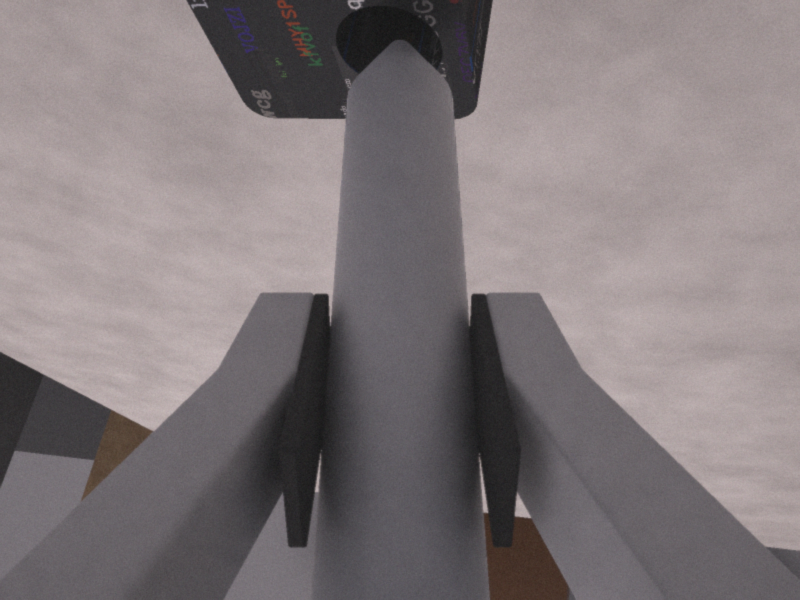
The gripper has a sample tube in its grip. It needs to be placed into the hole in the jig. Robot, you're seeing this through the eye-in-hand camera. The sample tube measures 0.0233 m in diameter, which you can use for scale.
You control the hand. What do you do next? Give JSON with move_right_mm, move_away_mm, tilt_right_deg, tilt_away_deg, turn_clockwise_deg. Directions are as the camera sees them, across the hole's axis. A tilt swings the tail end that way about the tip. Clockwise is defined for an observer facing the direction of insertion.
{"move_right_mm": -2.7, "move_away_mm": 2.6, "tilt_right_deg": -7, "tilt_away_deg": 16, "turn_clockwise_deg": 0}
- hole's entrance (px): (388, 48)
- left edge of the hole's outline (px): (335, 35)
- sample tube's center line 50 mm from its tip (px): (399, 196)
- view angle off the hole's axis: 47°
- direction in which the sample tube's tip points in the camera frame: [0.00, -0.78, 0.63]
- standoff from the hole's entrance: 2.3 mm
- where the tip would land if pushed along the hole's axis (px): (401, 43)
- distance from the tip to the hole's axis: 3.8 mm
